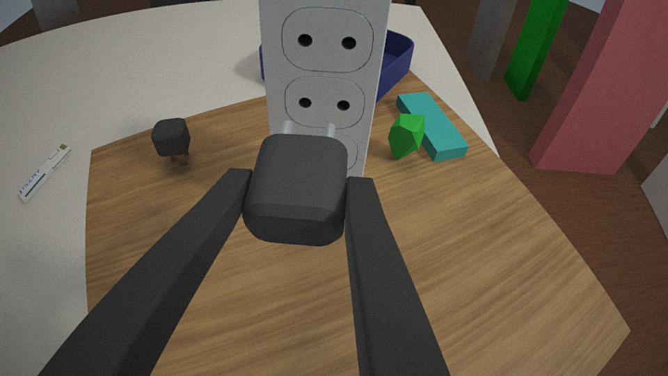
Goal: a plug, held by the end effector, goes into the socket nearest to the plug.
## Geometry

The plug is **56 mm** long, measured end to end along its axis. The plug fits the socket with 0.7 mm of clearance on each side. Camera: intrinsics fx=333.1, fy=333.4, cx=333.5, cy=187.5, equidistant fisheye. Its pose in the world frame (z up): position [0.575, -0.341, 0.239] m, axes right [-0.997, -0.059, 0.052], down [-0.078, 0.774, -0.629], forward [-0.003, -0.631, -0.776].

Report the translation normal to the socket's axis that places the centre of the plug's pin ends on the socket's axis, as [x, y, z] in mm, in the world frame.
[-5.3, 0.0, -2.2]
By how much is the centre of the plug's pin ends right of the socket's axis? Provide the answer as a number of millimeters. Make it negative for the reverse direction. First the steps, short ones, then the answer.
Tip at (309, 124), socket at (324, 104)
Gap along the axis ≈ 19.1 mm
Pushed straight in, it lands at (313, 99)
Its miss has a component of 11.1 px left
Scale that way ≈ 2.03 px/mm
Offset = 11.1 / 2.03 = 5.5 mm
So: -5.5
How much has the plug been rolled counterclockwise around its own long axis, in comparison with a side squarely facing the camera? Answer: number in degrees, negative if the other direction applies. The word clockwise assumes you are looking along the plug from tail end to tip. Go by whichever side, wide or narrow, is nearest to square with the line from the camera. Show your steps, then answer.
Across its tip, its midline runs from (283, 123) to (335, 126)
Square to the camera, that would run from (283, 120) to (334, 129)
So it's rolled about 8° counterclockwise
So: 8
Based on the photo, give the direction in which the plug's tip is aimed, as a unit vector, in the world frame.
[0.00, -1.00, 0.00]
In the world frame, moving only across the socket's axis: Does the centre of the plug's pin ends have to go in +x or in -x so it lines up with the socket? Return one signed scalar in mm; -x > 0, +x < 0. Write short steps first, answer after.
Move right ≈ 5.5 mm, along [-0.99, 0.00, -0.10]
Move away from the camera ≈ 1.6 mm, along [0.10, 0.00, -0.99]
x: 5.5 × -0.99 + 1.6 × 0.1 = -5.3 mm
So: 5.3
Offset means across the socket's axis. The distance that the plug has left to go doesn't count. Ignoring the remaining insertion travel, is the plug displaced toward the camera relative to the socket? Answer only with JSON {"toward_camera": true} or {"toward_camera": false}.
{"toward_camera": true}
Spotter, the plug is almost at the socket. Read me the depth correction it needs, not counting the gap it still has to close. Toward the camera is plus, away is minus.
-1.6 mm
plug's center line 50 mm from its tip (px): (293, 217)
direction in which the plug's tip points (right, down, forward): [0.06, -0.77, 0.63]
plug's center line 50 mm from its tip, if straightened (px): (293, 217)
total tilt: 0°
